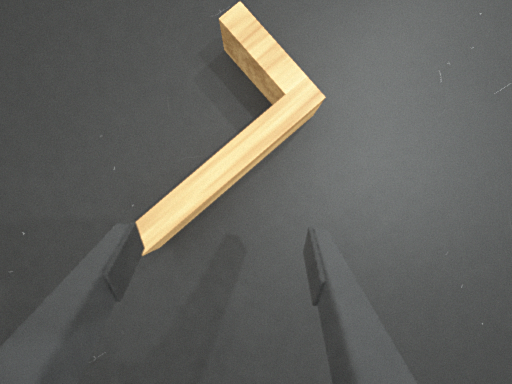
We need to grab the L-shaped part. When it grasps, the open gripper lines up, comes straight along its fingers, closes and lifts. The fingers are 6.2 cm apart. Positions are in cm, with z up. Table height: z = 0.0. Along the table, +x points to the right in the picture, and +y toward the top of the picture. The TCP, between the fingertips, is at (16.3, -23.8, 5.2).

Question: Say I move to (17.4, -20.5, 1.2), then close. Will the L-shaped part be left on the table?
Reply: Yes.

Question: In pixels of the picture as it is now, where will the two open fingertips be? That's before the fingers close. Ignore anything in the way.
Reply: (195, 164) and (309, 168)
